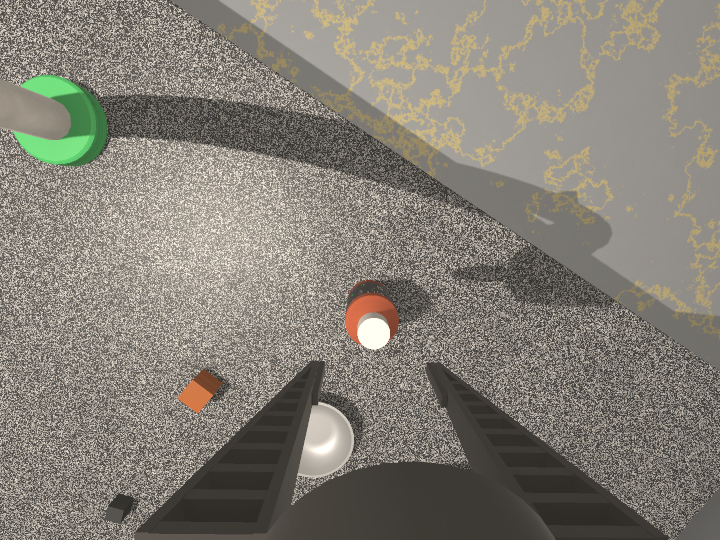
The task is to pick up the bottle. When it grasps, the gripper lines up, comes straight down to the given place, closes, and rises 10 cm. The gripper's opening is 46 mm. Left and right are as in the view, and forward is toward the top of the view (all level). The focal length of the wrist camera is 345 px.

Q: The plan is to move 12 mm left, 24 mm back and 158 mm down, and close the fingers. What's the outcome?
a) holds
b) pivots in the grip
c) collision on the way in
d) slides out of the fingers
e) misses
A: c

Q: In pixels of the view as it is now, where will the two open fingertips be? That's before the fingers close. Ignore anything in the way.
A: (328, 319) and (378, 320)

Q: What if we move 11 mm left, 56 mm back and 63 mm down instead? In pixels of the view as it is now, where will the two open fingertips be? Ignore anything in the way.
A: (318, 406) and (388, 407)

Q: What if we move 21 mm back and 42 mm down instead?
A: (332, 370) and (410, 371)
